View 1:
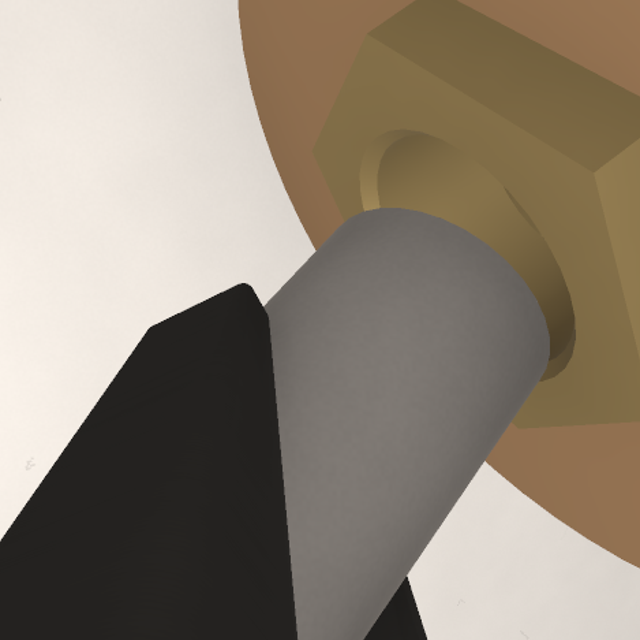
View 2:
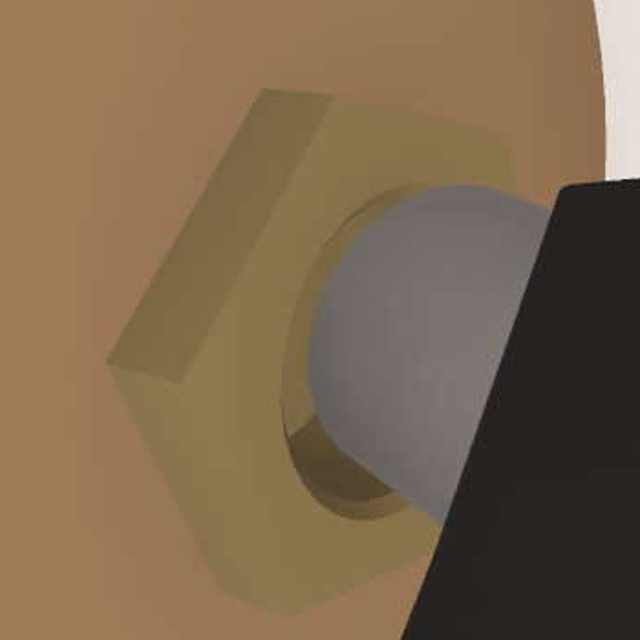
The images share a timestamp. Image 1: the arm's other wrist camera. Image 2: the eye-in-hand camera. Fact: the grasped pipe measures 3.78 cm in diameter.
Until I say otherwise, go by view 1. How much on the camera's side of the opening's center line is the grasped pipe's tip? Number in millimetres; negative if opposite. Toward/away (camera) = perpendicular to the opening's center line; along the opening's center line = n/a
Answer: -3
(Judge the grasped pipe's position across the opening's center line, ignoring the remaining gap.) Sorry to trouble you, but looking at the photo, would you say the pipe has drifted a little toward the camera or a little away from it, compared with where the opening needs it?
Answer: away
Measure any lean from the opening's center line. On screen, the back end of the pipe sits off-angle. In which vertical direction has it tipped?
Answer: Down
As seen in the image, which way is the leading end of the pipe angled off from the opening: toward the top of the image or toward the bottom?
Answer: top
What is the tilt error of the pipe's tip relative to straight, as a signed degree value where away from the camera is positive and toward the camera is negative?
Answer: +15°
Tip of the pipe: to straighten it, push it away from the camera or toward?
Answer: Toward
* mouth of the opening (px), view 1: (455, 263)
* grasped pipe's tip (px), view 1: (427, 312)
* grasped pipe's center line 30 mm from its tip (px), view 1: (313, 454)
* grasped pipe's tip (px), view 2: (446, 333)
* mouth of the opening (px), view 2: (407, 353)
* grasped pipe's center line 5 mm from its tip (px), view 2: (471, 346)
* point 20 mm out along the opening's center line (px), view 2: (540, 384)
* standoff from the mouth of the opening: 7 mm
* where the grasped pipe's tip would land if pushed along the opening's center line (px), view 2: (402, 324)
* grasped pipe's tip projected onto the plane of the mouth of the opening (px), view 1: (462, 286)
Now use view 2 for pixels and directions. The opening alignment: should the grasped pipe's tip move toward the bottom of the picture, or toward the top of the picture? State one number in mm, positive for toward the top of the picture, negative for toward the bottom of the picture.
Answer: -4
